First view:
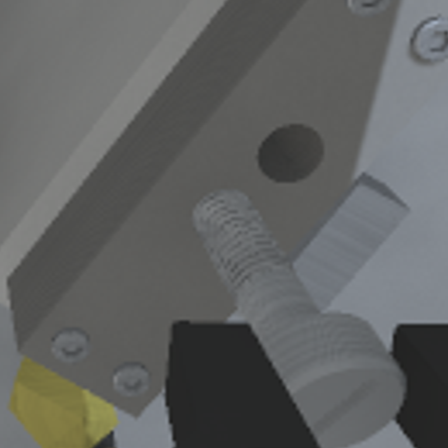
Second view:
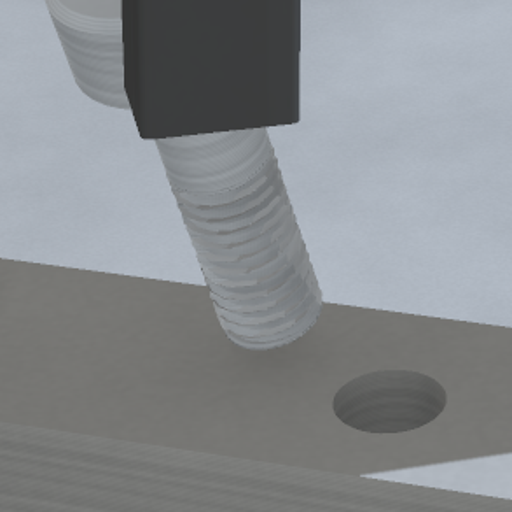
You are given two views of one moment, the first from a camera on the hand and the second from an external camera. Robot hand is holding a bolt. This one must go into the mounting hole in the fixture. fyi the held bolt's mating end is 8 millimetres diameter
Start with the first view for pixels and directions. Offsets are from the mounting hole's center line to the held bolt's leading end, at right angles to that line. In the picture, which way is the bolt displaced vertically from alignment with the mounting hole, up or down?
Down

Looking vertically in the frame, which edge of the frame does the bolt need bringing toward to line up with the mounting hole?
The top edge

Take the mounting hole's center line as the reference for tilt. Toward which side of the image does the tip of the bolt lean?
Left

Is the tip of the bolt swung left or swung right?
It's swung left.

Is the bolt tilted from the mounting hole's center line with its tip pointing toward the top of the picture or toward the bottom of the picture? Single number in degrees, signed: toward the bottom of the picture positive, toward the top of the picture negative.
-13
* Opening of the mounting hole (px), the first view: (290, 154)
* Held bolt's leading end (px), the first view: (220, 211)
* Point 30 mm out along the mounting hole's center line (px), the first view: (382, 266)
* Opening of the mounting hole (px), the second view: (389, 401)
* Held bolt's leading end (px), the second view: (273, 315)
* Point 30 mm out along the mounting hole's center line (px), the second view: (371, 32)
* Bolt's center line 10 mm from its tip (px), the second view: (239, 216)
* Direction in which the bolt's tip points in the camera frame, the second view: [0.18, 0.81, 0.55]
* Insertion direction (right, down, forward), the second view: [0.01, 0.93, 0.38]
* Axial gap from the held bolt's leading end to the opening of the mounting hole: 3.3 mm
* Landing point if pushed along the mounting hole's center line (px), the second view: (276, 353)
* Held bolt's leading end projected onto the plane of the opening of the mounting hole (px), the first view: (213, 200)

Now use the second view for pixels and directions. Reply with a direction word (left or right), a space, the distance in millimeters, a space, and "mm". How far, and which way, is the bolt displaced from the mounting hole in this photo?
left 8.2 mm

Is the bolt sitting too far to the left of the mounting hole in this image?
Yes

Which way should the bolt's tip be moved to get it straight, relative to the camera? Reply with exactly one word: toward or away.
toward
